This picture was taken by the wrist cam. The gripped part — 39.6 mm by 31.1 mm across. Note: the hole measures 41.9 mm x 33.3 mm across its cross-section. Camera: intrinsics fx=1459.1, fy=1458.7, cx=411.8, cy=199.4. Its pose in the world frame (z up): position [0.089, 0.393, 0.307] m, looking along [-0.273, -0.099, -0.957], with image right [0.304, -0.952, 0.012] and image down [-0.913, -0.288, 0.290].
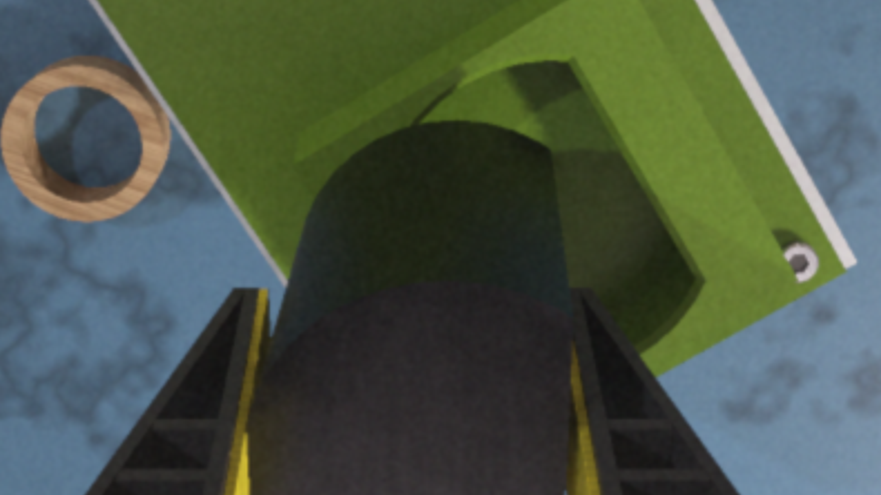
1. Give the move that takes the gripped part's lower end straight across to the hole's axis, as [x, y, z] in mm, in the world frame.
[8.1, -10.0, 0.0]
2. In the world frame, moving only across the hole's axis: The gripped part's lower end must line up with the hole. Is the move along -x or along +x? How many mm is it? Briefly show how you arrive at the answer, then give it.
Move right ≈ 12.7 mm, along [0.51, -0.86, 0.00]
Move farther from the camera ≈ -1.9 mm, along [-0.86, -0.51, 0.00]
x: 12.7 × 0.51 + -1.9 × -0.86 = 8.1 mm
Answer: +x, 8.1 mm
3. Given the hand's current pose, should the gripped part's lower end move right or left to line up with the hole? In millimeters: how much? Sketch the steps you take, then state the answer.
Leading end at [455, 270], hole at [549, 224]
Gap along the axis ≈ 4.3 mm
Pushed straight in, it lands at [454, 258]
Its miss has a component of 99.9 px left
Scale that way ≈ 7.86 px/mm
Offset = 99.9 / 7.86 = 12.7 mm
Answer: Right, 12.7 mm
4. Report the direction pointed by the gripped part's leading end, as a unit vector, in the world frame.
[0.10, -0.03, -0.99]
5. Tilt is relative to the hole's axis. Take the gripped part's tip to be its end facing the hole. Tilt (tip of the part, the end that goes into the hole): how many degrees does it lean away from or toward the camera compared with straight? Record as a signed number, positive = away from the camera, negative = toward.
-4°
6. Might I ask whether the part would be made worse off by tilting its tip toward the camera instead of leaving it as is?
Yes
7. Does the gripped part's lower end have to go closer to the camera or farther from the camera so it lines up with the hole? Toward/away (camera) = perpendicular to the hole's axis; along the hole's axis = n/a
Closer
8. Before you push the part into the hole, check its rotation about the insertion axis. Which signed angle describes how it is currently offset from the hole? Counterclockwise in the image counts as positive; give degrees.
-32°
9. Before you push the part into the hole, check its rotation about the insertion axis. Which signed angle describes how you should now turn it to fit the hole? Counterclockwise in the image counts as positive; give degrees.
+32°
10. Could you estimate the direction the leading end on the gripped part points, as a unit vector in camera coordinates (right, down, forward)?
[0.04, -0.37, 0.93]
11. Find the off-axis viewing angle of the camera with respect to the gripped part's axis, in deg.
25 degrees
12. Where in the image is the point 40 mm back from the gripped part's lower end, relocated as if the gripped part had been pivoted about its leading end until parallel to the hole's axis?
[472, 406]
